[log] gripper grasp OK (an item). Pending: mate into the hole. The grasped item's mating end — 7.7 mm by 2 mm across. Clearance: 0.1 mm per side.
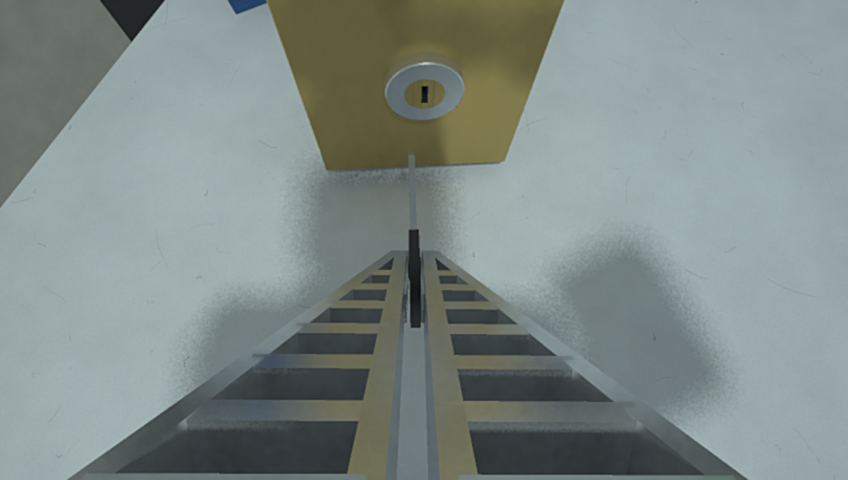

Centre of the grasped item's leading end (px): [411, 153]
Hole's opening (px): [424, 94]
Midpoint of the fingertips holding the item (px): [414, 261]
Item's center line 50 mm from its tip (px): [415, 302]
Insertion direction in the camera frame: [-0.07, -0.93, 0.36]
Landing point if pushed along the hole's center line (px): [408, 110]
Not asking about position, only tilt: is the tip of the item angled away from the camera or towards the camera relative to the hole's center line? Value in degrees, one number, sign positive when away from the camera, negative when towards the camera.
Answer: -2
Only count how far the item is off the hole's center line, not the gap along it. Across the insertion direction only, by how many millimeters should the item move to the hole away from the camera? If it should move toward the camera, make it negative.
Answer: -6.7 mm
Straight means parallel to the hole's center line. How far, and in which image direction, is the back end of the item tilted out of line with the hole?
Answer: 3° to the left
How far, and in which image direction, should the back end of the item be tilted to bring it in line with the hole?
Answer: 3° to the right
